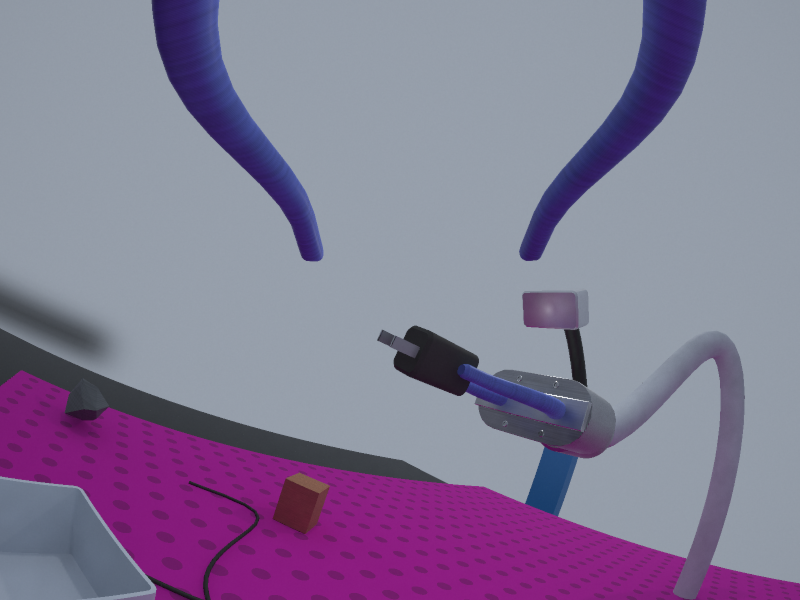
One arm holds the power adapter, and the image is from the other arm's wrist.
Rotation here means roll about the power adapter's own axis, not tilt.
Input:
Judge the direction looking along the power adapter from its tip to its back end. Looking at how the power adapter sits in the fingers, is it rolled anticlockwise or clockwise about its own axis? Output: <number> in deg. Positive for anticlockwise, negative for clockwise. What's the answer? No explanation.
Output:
-9
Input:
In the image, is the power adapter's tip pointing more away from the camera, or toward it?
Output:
toward
